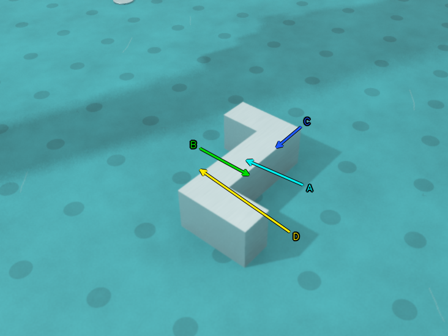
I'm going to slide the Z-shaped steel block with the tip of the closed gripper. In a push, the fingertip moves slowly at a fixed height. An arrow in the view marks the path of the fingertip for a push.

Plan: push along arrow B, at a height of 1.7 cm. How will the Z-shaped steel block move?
It slides along with almost no turn.

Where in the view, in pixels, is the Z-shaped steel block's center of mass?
(243, 175)

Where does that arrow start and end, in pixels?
From (200, 148) to (248, 174)
